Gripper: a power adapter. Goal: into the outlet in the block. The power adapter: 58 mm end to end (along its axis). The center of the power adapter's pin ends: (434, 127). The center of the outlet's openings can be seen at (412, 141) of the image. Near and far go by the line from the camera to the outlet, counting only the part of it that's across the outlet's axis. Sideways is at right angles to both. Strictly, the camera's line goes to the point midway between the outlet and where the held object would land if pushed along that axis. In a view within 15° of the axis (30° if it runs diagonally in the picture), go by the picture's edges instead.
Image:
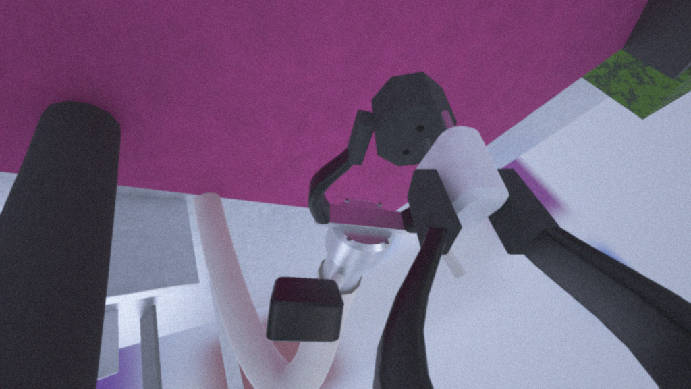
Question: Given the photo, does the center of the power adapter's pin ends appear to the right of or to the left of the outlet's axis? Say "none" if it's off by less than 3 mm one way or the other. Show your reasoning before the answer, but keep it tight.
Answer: Tip at (434, 127), outlet at (412, 141)
Gap along the axis ≈ 3.0 mm
Pushed straight in, it lands at (433, 124)
Its miss has a component of 24.5 px to the right
Scale that way ≈ 1.86 px/mm
Offset = 24.5 / 1.86 = 13.2 mm
Answer: right
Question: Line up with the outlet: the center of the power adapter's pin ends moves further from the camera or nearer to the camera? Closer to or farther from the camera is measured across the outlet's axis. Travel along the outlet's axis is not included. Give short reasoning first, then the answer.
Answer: Tip at (434, 127), outlet at (412, 141)
Gap along the axis ≈ 3.0 mm
Pushed straight in, it lands at (433, 124)
Its miss has a component of 9.7 px nearer to the camera
Scale that way ≈ 1.27 px/mm
Offset = 9.7 / 1.27 = 7.6 mm
Answer: further
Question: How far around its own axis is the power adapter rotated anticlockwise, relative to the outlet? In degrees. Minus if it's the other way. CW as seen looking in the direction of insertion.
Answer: 0
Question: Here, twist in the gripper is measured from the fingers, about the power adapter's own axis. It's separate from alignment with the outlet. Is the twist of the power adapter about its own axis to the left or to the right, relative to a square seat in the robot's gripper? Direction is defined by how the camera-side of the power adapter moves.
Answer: right
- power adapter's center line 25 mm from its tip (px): (445, 161)
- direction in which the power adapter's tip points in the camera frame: [-0.01, -0.81, 0.58]
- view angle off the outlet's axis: 45°
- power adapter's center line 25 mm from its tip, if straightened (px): (445, 161)
